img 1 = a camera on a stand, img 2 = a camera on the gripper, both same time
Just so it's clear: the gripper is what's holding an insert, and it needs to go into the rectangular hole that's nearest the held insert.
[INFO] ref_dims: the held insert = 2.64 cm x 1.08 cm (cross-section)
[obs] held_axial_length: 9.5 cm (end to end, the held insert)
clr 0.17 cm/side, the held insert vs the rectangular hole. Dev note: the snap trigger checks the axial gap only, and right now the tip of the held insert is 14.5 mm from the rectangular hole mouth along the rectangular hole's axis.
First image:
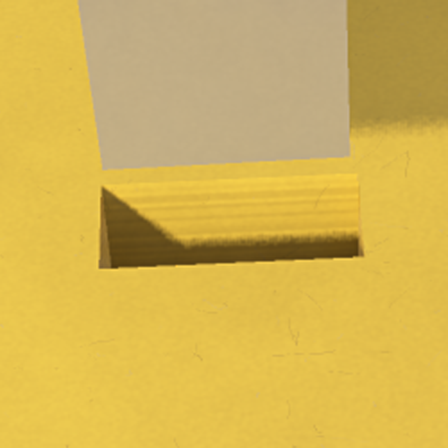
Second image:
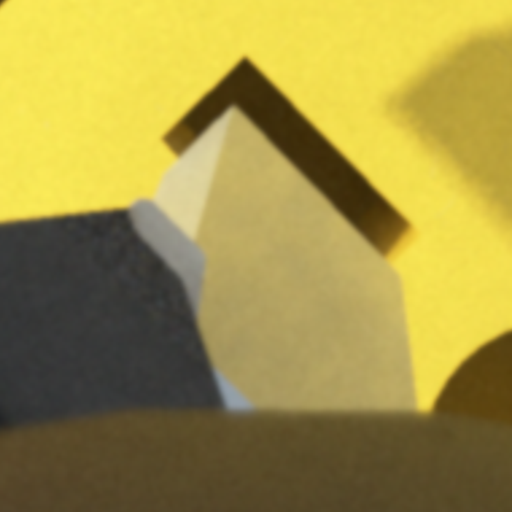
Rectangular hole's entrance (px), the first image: (230, 220)
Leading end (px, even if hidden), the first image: (226, 135)
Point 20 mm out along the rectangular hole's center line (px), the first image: (221, 81)
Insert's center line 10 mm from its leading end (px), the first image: (220, 67)
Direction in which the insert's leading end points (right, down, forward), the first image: [0.03, 0.60, 0.80]
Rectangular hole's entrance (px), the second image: (291, 186)
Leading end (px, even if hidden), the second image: (282, 222)
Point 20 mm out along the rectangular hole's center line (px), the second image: (298, 214)
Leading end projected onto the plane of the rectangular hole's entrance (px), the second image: (278, 201)
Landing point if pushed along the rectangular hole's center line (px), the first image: (232, 234)
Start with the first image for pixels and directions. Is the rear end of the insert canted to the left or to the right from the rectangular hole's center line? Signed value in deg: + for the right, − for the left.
-1
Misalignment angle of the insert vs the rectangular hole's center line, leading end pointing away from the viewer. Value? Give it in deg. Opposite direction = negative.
4
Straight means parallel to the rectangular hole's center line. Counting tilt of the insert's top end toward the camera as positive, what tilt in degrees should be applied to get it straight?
-4°
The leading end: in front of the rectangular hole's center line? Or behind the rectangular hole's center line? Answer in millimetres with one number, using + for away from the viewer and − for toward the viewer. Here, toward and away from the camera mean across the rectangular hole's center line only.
-2.3
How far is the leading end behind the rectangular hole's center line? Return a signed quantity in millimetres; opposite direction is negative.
-2.3
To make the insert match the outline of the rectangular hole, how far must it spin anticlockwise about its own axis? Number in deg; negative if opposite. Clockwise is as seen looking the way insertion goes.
0
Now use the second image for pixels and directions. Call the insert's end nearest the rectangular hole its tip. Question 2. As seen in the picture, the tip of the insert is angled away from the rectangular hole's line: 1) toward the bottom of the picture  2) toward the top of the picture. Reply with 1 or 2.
2
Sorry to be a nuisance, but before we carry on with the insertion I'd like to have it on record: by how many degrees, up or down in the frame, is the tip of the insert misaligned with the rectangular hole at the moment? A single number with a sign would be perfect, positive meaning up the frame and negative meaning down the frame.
+3°
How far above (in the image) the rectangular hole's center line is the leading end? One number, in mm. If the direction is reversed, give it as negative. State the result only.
-1.7
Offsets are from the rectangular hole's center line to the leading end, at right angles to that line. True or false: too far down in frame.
True
